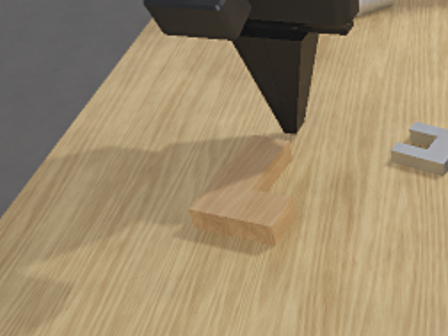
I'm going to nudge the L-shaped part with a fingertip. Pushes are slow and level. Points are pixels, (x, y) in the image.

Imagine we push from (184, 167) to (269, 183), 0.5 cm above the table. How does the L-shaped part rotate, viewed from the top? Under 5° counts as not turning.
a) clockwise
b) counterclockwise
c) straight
a
